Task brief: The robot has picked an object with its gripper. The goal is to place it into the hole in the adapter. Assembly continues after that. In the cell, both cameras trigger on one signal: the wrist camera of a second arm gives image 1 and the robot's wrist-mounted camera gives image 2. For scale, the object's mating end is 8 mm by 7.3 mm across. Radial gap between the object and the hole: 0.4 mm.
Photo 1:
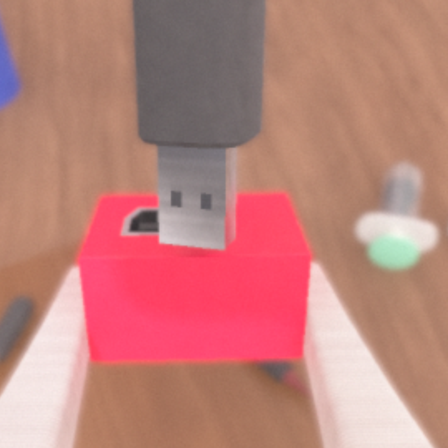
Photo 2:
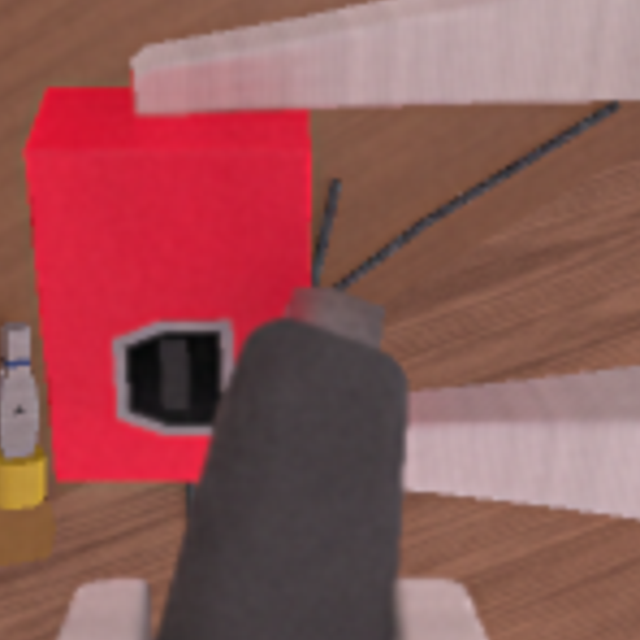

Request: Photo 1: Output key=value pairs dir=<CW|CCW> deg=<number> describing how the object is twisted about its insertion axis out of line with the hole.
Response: dir=CW deg=20
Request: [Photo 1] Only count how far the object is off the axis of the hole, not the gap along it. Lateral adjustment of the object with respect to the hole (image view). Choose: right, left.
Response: Left
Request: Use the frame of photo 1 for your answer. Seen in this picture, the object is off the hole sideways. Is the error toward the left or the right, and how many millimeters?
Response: Toward the right, 5.2 mm
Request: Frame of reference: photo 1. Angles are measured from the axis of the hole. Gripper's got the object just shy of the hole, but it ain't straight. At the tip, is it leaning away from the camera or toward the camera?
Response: Toward
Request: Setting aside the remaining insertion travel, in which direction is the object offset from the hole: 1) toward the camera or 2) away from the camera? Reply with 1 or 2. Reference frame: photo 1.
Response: 1
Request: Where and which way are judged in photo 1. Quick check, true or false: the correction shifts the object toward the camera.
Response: False
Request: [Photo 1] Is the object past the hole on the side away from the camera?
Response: No
